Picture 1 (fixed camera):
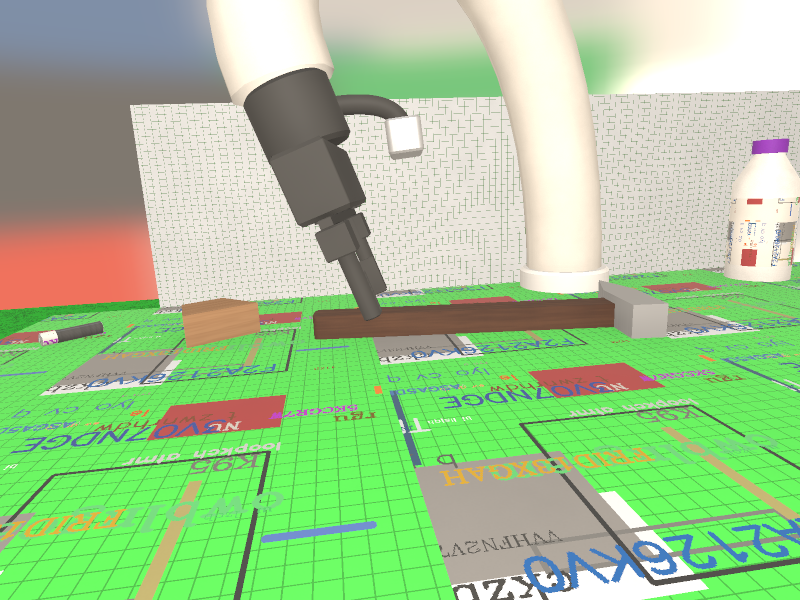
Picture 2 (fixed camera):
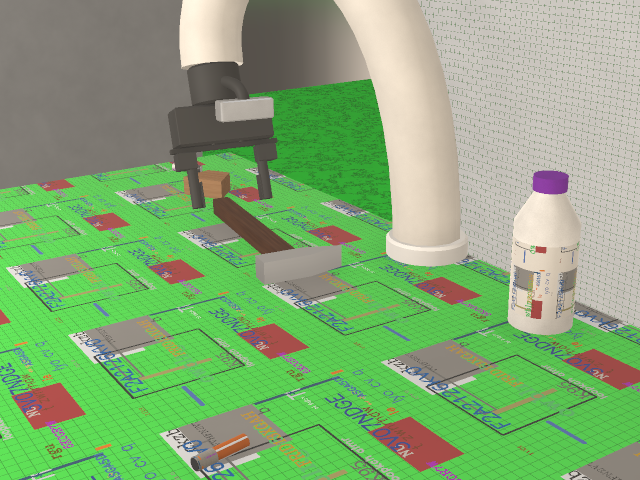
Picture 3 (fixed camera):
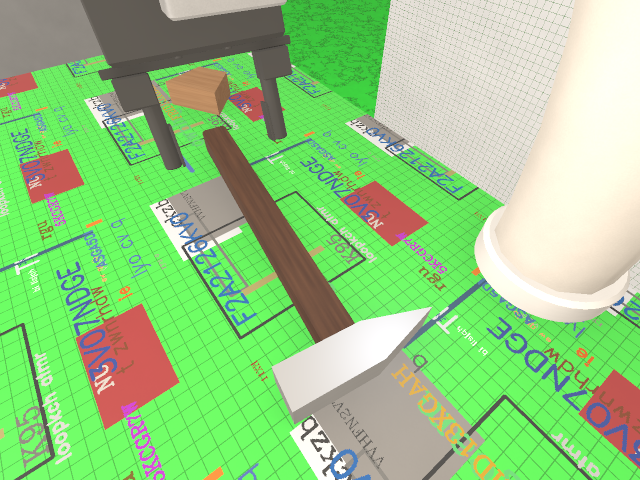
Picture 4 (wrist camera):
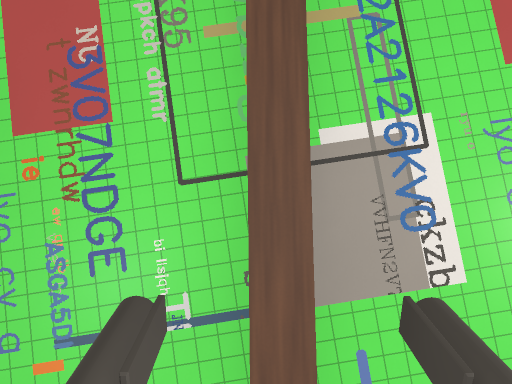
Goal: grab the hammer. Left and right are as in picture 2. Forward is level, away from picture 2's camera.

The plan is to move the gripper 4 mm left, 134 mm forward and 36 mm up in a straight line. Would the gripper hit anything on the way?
No
